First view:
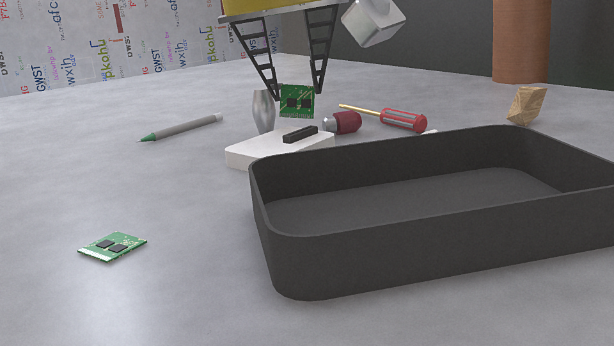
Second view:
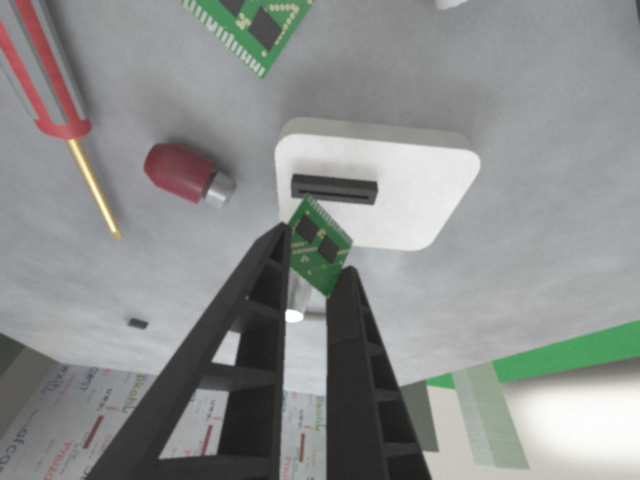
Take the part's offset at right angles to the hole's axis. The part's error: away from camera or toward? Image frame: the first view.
Away from the camera.

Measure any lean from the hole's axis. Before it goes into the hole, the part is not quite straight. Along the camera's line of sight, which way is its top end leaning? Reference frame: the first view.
Away from the camera

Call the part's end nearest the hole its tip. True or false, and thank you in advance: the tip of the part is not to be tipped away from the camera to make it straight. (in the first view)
False

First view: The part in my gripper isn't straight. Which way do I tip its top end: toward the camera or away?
Toward the camera.

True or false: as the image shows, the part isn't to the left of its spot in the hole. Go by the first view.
False

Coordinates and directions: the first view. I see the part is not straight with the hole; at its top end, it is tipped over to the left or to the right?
It is tipped to the right.

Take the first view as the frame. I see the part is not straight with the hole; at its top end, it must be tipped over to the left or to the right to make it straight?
It must be tipped to the left.

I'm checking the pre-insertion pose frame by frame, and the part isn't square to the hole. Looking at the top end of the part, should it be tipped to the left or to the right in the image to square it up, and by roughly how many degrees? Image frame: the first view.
To the left, about 8°
